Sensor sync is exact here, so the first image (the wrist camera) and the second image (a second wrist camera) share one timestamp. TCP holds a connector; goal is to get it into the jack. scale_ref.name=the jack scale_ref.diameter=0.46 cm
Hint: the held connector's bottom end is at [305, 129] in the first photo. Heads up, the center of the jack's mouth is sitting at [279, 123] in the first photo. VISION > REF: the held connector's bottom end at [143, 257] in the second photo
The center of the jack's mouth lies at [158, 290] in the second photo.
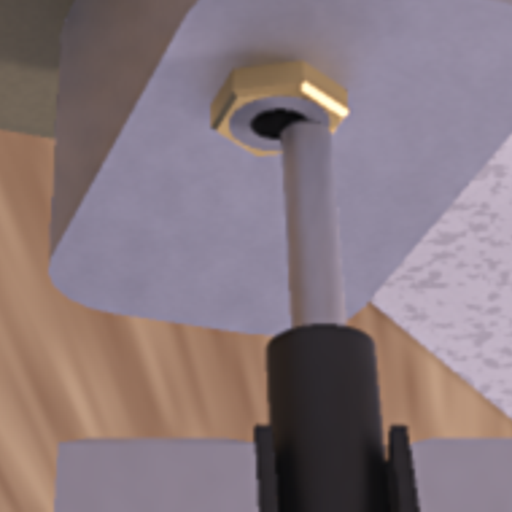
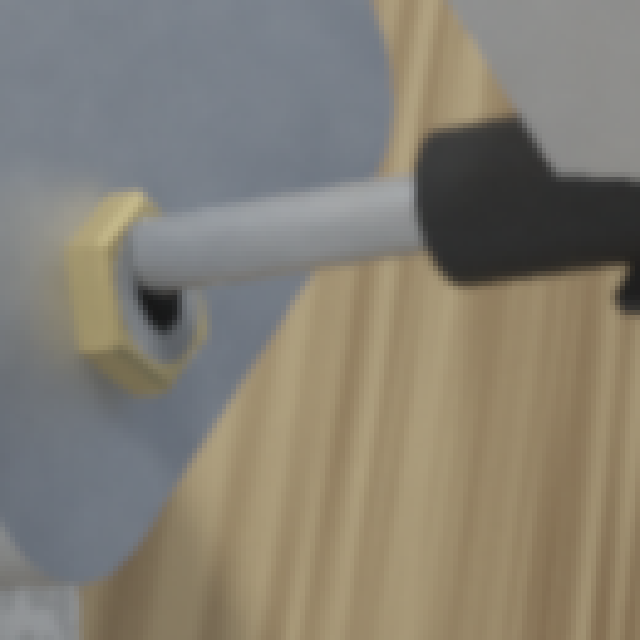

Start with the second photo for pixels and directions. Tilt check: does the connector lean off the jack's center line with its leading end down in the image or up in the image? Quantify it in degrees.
0 degrees
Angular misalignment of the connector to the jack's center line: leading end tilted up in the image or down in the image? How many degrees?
0 degrees
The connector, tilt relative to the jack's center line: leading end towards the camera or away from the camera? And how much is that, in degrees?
0 degrees
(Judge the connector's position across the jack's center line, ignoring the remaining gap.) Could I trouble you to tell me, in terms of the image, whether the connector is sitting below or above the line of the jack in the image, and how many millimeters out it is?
Above, 2 mm
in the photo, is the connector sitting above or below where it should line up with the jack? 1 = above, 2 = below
1
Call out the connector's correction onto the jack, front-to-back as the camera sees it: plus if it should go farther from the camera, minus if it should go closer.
+1 mm
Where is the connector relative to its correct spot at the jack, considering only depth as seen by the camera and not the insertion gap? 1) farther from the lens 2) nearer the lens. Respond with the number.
2
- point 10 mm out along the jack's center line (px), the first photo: [285, 240]
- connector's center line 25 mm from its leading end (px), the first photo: [327, 447]
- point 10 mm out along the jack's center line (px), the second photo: [322, 265]
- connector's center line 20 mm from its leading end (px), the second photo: [490, 201]
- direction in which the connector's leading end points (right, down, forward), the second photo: [-0.77, 0.17, 0.62]
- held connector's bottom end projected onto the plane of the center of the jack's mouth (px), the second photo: [141, 258]
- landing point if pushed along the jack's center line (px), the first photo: [305, 127]
